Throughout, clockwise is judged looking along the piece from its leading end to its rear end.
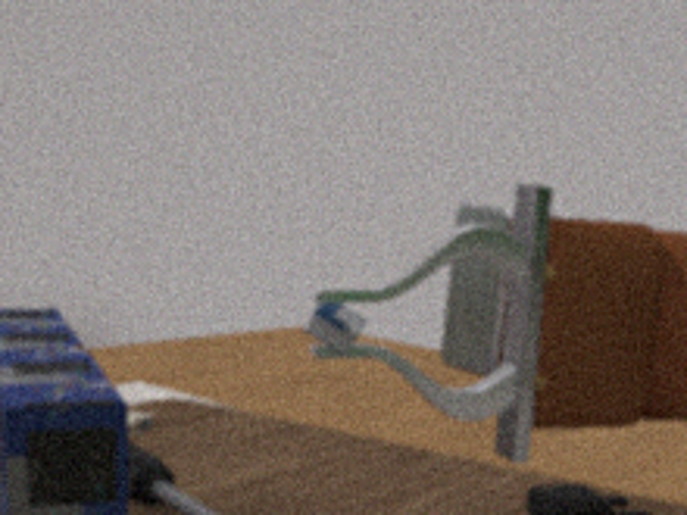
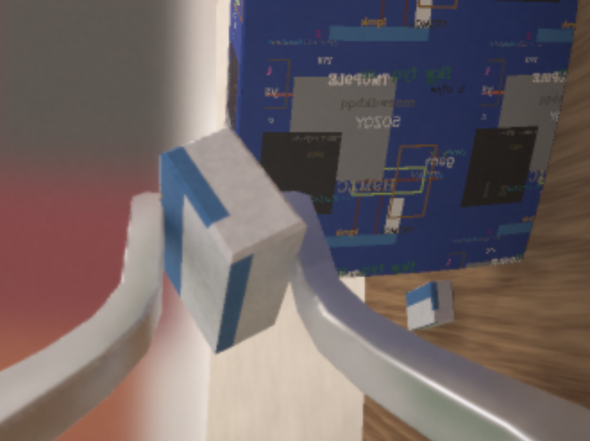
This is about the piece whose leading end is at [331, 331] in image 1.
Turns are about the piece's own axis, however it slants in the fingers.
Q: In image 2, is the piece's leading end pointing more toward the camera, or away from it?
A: away

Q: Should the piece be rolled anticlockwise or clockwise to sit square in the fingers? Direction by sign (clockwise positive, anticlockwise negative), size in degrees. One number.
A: -28
